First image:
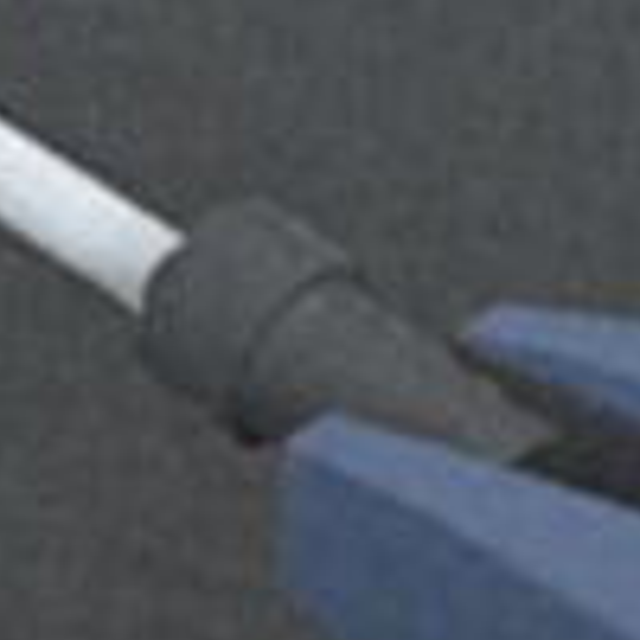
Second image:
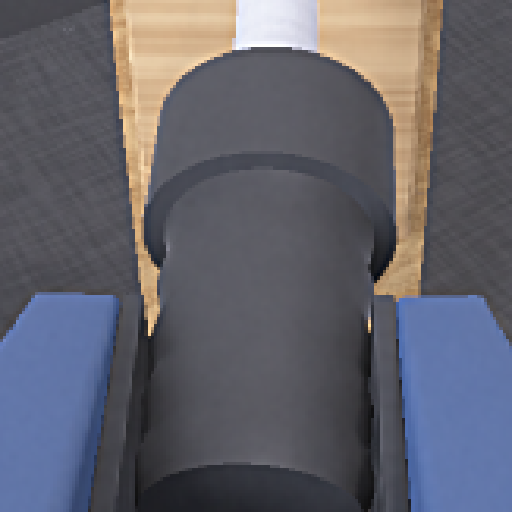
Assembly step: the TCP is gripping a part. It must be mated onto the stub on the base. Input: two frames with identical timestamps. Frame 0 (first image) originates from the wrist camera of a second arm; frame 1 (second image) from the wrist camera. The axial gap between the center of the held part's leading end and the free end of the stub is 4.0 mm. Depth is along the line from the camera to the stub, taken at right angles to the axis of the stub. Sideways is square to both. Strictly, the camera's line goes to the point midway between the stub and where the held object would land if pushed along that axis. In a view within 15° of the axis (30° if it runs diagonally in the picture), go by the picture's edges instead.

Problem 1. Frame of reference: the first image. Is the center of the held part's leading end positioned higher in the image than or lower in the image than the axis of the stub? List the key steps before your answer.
Leading end at x=206, y=286, stub at x=168, y=279
Gap along the axis ≈ 4.0 mm
Pushed straight on, it lands at x=172, y=265
Its miss has a component of 14.0 px up in the image
Scale that way ≈ 11.36 px/mm
Offset = 14.0 / 11.36 = 1.2 mm
Answer: Higher
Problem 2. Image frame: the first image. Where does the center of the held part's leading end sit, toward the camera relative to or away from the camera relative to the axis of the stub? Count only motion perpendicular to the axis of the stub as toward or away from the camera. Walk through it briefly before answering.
The first image: leading end at x=206, y=286, stub at x=168, y=279
The second image: leading end at x=276, y=132, stub at x=274, y=112
Let g be the gap along the axis, d the offset away from the first image's camera, and s the offset downward in the first image
s ≈ -1.2 mm
In the first image it looks 3.1 mm out along the axis: 0.87 g + 0.49 d = 3.1
In the second image it looks 0.2 mm across the axis (right is positive): 0.76 d - 0.65 s = 0.2
Solving: g = 4.0 mm, d = -0.8 mm
Answer: Toward
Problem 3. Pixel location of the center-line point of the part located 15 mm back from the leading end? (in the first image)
x=334, y=381
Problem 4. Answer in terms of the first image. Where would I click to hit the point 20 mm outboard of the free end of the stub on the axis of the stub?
x=343, y=392
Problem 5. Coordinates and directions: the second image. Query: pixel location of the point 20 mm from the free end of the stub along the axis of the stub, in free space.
x=269, y=298
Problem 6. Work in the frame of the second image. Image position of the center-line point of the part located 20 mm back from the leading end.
x=262, y=339
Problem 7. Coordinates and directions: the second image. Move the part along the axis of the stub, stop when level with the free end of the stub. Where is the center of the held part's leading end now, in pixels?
x=277, y=98
